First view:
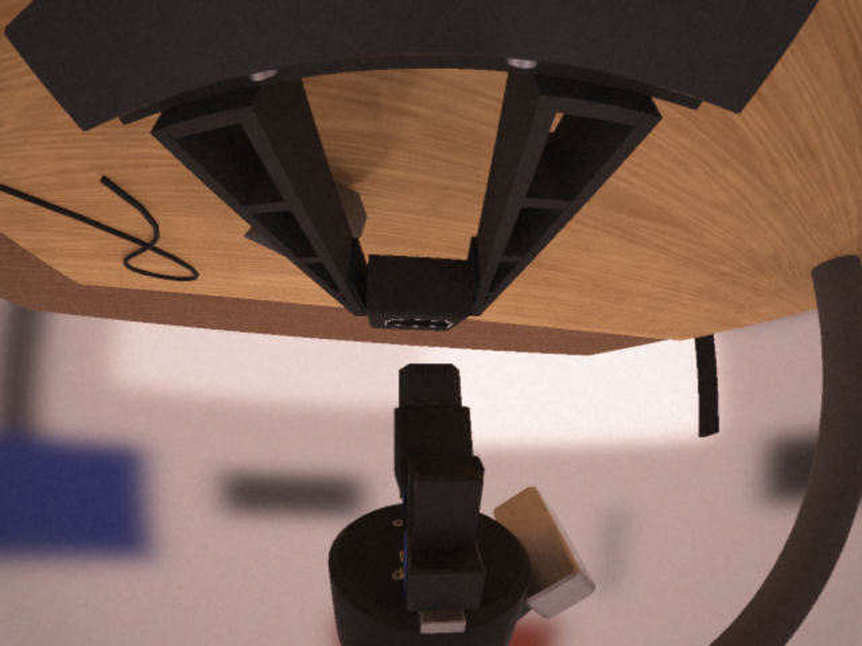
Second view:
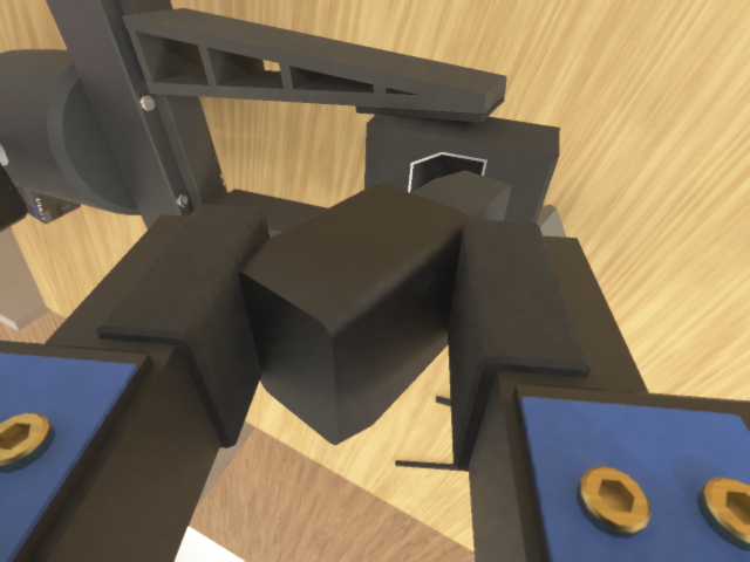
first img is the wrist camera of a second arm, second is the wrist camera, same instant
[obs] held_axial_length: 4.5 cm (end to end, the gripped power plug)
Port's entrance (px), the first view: x=418, y=323
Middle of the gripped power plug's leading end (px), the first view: x=429, y=370
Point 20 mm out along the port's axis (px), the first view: x=417, y=378
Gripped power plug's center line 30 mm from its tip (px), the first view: x=431, y=449
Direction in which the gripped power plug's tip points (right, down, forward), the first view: [-0.03, -0.88, 0.47]
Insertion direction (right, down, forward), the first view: [0.02, -0.99, 0.14]
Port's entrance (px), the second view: x=441, y=203
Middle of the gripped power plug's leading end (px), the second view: x=463, y=228
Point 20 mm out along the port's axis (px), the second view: x=420, y=249
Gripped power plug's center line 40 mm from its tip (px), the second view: x=315, y=343
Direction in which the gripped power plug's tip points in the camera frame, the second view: [0.63, -0.47, 0.62]
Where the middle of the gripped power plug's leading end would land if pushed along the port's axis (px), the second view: x=476, y=190
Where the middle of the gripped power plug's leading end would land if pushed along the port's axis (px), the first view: x=430, y=326
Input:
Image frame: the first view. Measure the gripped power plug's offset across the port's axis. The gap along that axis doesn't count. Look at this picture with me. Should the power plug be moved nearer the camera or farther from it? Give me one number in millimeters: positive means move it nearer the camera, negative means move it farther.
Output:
+7.9 mm
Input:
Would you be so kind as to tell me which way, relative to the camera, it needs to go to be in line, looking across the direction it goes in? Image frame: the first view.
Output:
Toward the camera
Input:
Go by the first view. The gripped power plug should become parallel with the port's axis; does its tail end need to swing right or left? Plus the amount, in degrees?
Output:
Left, 3 deg
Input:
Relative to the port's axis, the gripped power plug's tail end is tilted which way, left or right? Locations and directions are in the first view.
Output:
Right
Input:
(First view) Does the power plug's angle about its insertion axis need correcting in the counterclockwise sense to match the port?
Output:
No.
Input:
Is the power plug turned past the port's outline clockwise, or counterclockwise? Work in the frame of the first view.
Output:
counterclockwise
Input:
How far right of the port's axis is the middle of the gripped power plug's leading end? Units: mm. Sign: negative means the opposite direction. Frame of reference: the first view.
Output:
4.2
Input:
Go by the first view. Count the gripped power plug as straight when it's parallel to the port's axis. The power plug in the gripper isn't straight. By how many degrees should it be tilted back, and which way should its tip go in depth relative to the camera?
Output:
20°, tip toward the camera
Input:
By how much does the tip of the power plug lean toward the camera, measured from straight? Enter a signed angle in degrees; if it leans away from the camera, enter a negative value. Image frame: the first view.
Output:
-20°
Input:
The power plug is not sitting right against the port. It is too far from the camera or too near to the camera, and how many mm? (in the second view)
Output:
Too near to the camera, by 6.2 mm.
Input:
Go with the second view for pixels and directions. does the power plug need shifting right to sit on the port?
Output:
no
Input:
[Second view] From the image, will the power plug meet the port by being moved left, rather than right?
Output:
Yes
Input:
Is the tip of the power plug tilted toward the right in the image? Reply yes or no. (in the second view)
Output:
yes
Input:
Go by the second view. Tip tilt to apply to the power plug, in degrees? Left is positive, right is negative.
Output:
+20°
